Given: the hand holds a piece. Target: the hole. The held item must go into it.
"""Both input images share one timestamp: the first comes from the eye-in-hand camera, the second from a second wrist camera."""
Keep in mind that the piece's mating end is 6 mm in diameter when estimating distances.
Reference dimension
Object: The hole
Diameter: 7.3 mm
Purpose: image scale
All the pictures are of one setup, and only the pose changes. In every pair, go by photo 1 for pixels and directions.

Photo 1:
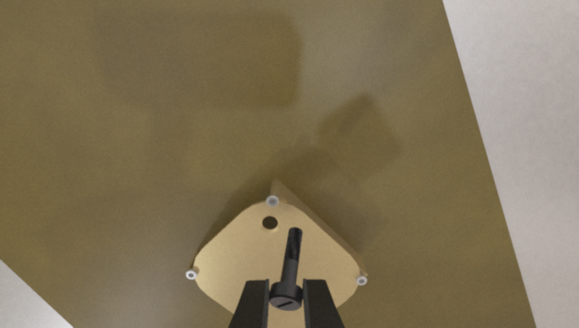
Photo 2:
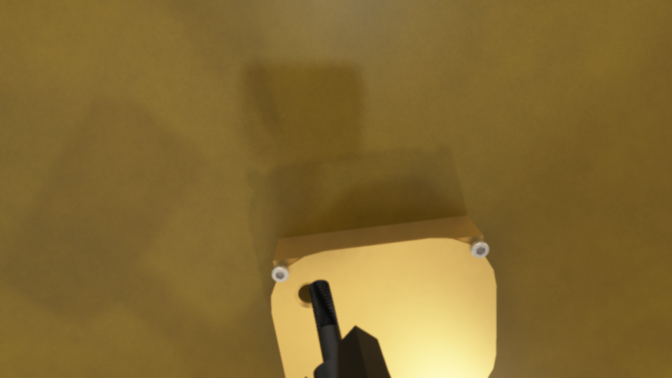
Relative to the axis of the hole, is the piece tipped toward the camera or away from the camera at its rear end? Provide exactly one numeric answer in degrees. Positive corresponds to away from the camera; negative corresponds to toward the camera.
22

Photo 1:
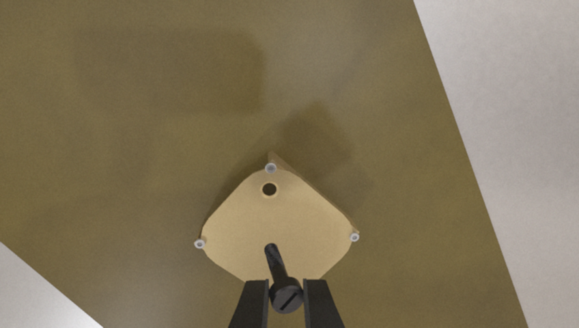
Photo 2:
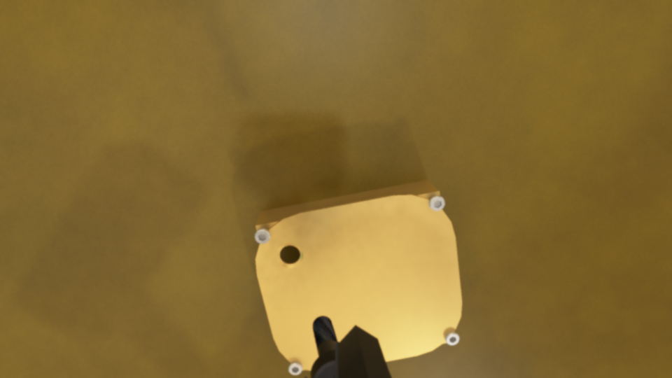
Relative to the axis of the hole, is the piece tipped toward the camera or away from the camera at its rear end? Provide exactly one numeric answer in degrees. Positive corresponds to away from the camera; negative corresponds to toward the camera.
0

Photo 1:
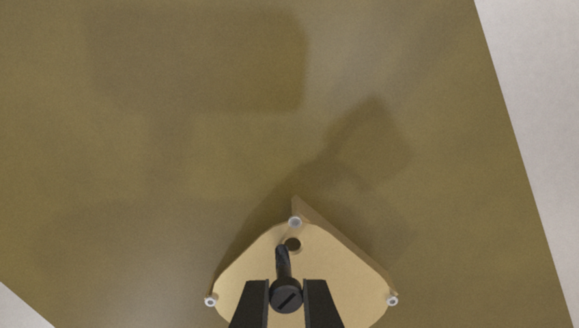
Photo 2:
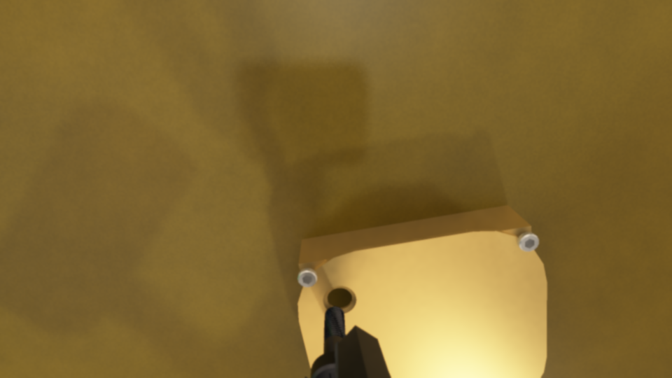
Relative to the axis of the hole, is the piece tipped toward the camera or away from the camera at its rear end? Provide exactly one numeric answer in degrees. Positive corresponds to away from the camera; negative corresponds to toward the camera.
-3

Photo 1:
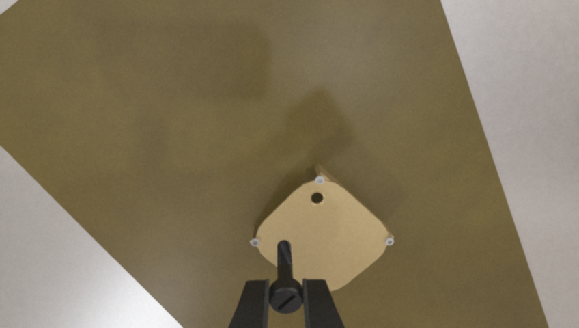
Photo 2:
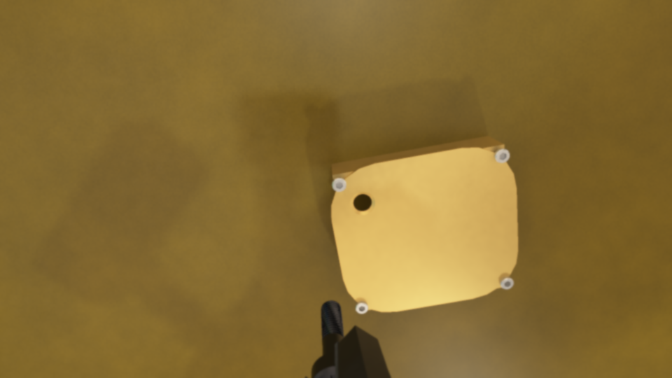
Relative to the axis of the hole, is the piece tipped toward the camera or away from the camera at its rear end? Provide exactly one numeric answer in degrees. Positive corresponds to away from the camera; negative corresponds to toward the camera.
1

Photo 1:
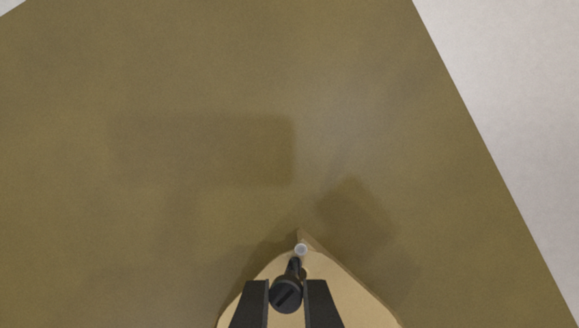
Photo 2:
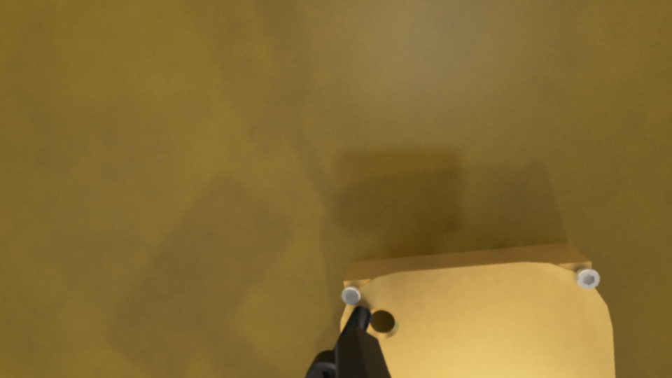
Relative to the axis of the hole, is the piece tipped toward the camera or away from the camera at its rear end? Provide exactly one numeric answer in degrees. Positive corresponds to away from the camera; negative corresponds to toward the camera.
-4

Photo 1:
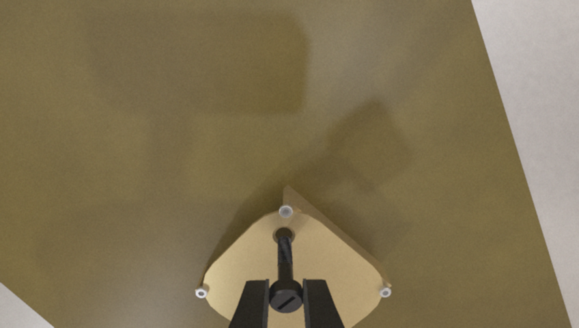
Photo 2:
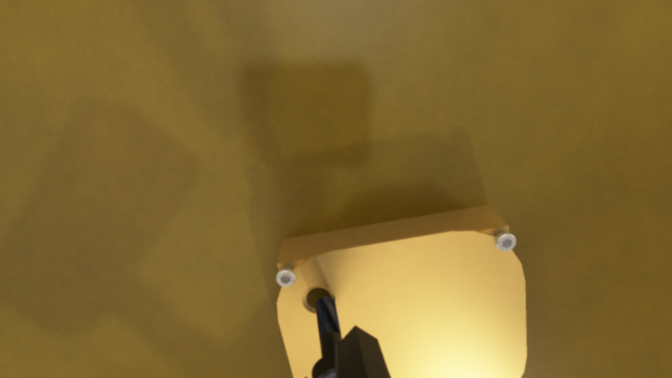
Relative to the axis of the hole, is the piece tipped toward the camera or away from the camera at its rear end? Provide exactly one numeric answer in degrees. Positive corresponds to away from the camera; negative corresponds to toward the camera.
7
